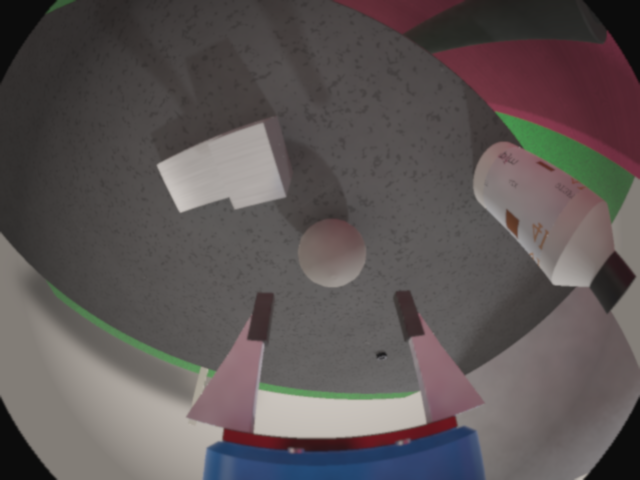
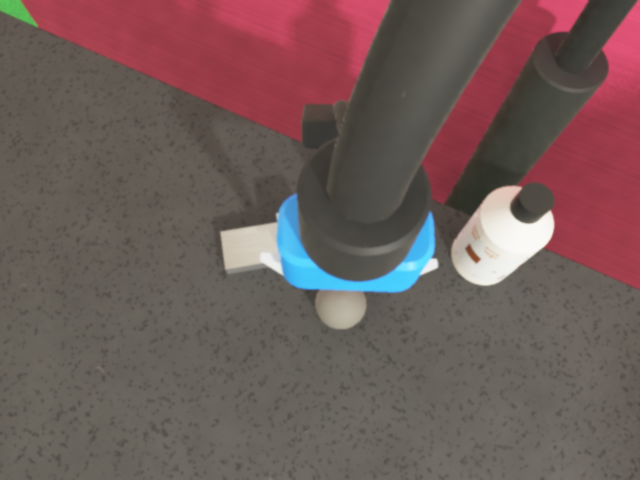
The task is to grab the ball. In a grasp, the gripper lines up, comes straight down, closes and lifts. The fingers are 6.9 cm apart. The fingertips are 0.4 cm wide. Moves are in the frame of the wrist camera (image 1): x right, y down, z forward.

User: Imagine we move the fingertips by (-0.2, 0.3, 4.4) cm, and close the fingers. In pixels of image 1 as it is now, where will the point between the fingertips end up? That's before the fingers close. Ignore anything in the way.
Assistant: (329, 285)

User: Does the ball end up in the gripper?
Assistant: No.

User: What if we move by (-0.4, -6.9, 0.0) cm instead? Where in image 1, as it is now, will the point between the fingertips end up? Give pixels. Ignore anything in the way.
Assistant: (328, 175)

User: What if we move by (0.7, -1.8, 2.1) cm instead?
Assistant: (344, 261)

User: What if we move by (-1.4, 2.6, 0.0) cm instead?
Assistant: (311, 337)

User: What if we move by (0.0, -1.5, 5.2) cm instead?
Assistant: (330, 261)

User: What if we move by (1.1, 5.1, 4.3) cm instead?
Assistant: (344, 342)

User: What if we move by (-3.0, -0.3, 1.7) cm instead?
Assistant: (286, 285)

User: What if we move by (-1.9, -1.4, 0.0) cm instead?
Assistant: (302, 272)
